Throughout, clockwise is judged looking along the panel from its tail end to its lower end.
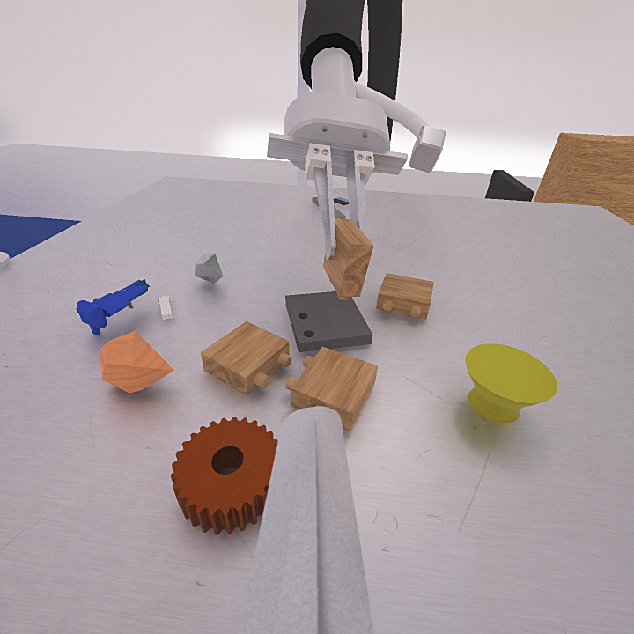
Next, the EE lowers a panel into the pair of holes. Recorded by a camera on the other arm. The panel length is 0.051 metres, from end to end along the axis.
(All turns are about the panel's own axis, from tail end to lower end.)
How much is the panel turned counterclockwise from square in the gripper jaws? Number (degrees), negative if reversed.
6
